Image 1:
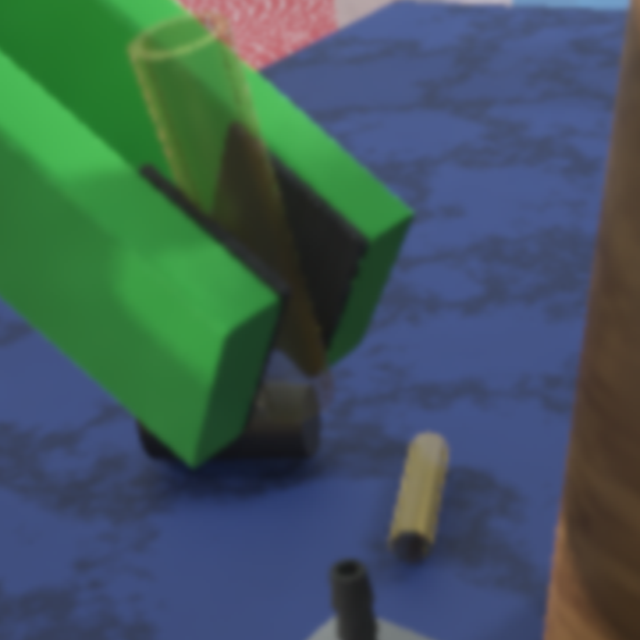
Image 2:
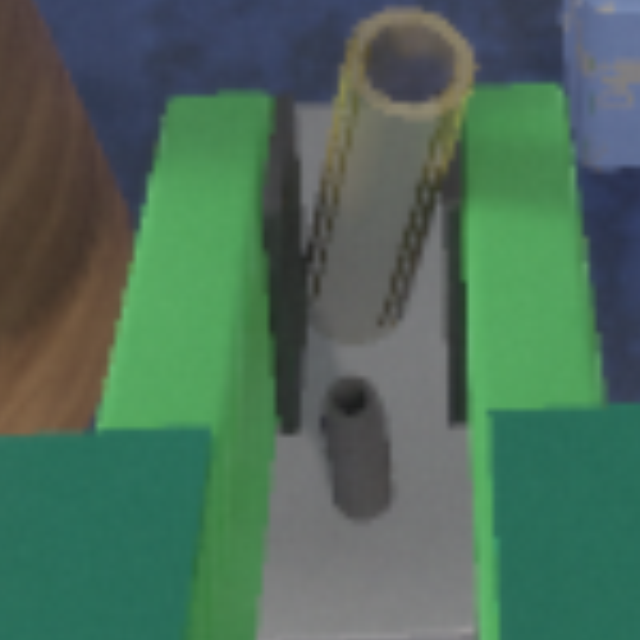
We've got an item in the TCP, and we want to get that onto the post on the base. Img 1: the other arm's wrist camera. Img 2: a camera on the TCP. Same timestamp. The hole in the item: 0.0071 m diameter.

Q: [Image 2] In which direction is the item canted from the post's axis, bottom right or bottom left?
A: left

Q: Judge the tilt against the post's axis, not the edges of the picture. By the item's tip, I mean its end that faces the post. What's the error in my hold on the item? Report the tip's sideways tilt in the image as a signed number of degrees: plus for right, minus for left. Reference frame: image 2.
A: -9°

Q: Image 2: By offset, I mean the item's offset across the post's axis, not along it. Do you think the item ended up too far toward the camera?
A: Yes

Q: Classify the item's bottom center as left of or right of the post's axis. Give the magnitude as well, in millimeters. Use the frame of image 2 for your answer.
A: right, 1.3 mm

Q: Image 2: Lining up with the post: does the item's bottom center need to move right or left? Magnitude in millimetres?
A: left, 1.3 mm
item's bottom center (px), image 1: (298, 400)
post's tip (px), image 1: (347, 569)
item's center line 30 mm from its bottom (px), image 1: (213, 141)
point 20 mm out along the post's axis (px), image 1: (327, 443)
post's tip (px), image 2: (351, 399)
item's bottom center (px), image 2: (352, 297)
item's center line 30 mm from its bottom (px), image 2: (395, 125)
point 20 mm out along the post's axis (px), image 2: (338, 308)
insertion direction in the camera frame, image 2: [-0.08, 0.55, 0.83]
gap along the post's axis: 26.3 mm
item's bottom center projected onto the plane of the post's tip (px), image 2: (367, 418)
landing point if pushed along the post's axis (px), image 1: (329, 571)
